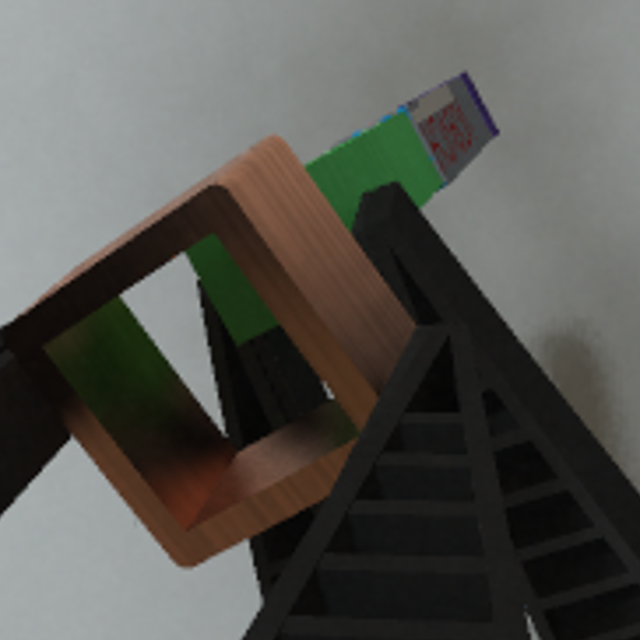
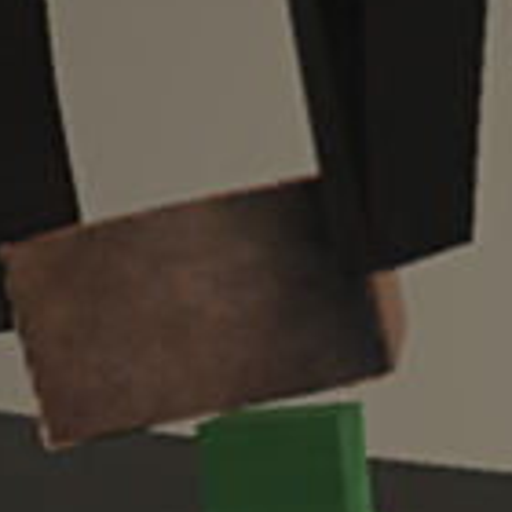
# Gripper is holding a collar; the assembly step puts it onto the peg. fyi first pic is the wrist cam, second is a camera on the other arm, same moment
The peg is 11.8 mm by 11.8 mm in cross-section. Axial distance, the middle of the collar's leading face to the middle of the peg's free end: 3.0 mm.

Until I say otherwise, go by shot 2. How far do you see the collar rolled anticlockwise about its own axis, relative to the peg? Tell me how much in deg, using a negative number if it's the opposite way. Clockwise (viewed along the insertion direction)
5
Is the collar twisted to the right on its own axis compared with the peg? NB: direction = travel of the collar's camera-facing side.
Yes
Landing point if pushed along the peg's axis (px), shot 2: [245, 419]
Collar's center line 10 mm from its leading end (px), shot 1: [216, 366]
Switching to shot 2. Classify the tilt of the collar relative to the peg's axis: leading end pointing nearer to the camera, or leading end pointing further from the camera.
Further
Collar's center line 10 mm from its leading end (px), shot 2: [214, 258]
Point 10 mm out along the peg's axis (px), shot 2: [270, 291]
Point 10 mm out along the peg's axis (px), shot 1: [225, 289]
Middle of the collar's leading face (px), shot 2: [241, 381]
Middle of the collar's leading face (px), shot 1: [252, 321]
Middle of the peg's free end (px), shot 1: [257, 265]
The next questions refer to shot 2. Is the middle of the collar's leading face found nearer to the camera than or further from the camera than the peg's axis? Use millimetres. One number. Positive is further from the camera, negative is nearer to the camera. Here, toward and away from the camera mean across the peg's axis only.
-3.6
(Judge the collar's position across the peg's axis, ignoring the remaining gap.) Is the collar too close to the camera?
Yes.
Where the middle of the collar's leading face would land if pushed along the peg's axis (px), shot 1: [261, 313]
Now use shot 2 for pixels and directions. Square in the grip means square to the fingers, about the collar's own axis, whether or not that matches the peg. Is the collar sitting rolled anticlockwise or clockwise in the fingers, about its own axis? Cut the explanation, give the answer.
Anticlockwise
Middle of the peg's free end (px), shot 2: [281, 412]
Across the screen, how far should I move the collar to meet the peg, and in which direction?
3.0 mm to the right
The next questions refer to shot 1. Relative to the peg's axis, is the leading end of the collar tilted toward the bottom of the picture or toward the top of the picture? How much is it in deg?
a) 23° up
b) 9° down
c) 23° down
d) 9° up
d
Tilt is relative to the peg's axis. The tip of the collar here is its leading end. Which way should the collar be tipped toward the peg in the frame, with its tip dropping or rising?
dropping
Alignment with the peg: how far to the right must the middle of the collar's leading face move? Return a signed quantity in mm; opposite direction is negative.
-0.2
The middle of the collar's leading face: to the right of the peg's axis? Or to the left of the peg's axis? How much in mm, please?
0.2 mm right
